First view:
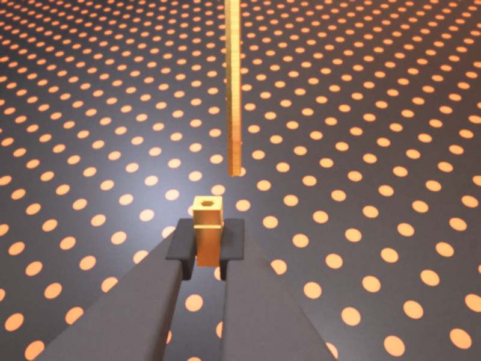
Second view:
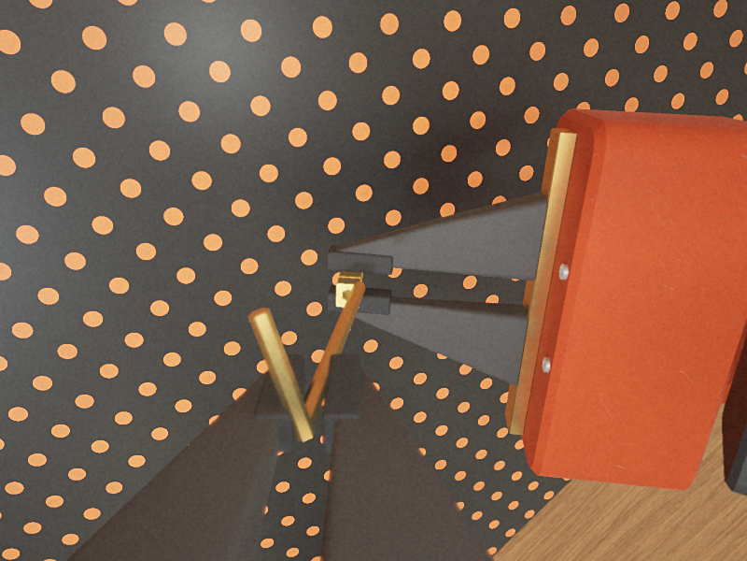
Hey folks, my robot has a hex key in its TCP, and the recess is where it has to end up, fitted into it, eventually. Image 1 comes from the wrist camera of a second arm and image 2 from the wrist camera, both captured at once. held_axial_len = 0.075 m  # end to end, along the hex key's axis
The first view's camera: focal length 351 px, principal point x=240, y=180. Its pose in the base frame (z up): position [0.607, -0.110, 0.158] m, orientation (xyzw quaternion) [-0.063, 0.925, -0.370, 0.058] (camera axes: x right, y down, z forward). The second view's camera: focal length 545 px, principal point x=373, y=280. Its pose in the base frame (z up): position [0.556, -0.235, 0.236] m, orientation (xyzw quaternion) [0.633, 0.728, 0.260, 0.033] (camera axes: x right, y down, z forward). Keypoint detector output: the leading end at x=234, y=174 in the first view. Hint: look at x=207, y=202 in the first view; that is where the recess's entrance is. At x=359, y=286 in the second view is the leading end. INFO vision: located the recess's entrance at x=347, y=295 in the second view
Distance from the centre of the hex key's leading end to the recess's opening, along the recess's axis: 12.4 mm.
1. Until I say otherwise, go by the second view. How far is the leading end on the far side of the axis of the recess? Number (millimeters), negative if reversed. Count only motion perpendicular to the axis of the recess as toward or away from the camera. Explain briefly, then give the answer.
The second view: leading end at x=359, y=286, recess at x=347, y=295
The first view: leading end at x=234, y=174, recess at x=207, y=202
Let g be the gap along the axis, d the offset away from the second view's camera, and s the offset to the right in the second view
s ≈ 3.3 mm
In the second view it looks -3.6 mm out along the axis: 0.41 g + 0.91 d - 0.02 s = -3.6
In the first view it looks 7.7 mm out along the axis: 0.85 g + 0.13 d - 0.5 s = 7.7
Solving: g = 12.5 mm, d = -9.5 mm
Final answer: -9.5
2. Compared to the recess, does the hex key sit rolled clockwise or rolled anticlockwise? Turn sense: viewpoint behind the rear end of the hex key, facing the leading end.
Anticlockwise
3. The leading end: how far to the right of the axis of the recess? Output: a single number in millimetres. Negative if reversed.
3.3
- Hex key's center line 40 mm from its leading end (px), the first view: x=233, y=24
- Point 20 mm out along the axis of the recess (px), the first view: x=204, y=144
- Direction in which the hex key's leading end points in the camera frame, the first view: [0.00, 0.93, 0.38]
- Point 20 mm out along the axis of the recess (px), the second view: x=343, y=321
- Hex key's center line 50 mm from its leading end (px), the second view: x=326, y=367
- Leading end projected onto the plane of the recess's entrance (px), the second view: x=361, y=272
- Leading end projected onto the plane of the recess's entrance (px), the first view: x=235, y=210
